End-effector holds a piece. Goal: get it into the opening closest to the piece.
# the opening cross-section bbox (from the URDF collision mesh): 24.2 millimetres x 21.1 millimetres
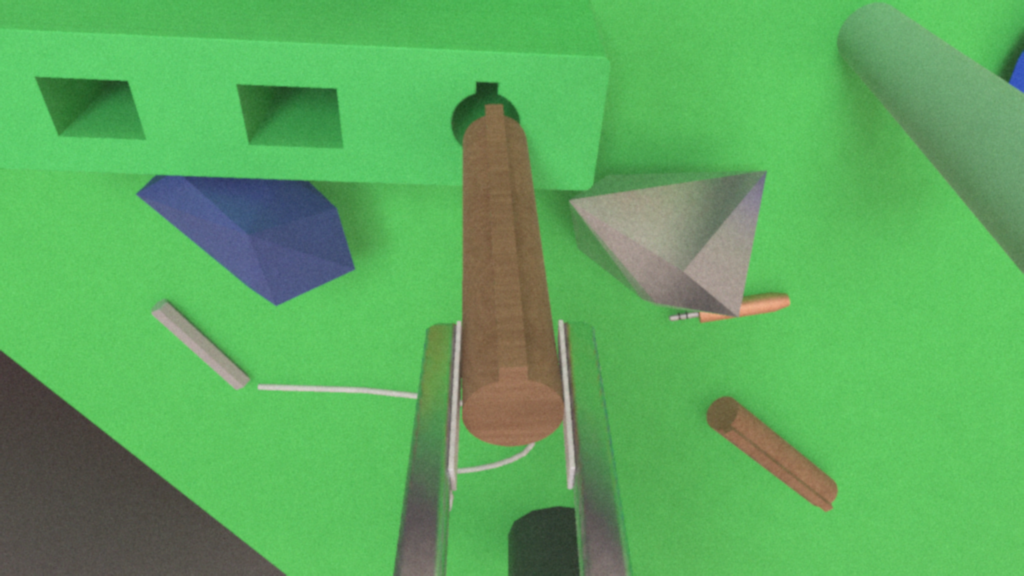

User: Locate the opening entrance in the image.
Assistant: [485, 125]
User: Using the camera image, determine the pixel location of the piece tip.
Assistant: [494, 144]
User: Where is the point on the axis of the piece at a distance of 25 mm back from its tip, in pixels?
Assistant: [498, 188]
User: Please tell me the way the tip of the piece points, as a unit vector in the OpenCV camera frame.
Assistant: [-0.05, -0.64, 0.76]
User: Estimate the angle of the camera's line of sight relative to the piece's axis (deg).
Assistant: 29
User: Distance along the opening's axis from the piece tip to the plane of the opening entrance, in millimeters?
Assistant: 4.5 mm
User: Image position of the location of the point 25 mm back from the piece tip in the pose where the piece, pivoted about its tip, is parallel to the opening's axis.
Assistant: [494, 188]
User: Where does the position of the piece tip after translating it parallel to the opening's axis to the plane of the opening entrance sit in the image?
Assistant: [494, 137]
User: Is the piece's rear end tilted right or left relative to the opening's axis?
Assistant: right
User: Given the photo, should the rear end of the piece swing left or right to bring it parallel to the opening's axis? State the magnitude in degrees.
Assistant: 2° left
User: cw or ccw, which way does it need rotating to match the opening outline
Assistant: cw
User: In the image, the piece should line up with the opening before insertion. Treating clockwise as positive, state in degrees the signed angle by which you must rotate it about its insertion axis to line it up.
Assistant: +4°
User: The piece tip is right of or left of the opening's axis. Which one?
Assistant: right
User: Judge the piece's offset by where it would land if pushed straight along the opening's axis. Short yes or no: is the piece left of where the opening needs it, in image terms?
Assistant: No
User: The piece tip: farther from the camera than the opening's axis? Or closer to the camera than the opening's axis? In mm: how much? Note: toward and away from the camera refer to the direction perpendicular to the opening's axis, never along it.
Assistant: 3.9 mm farther
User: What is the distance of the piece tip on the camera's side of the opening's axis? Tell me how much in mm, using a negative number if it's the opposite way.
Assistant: -3.9
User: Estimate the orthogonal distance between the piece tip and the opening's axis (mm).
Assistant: 4.8
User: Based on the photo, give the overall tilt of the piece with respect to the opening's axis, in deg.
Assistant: 2
